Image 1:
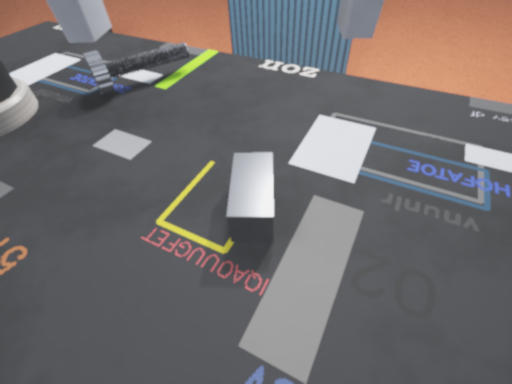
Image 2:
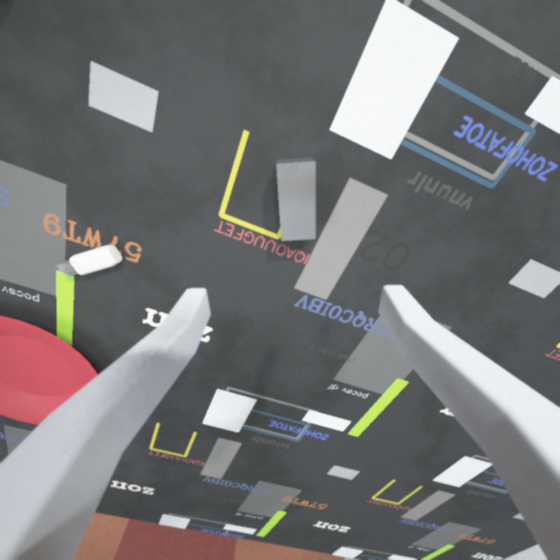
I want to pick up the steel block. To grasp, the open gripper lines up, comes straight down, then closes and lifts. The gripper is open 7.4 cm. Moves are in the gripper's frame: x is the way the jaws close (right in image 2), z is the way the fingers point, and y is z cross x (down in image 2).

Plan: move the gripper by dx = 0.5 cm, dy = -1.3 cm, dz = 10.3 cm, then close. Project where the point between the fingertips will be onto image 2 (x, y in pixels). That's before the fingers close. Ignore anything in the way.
[295, 207]

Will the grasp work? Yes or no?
Yes

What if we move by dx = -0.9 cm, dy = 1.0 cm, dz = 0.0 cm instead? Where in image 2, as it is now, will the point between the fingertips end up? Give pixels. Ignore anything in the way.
[274, 320]

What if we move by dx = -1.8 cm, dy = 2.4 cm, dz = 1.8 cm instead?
[258, 321]
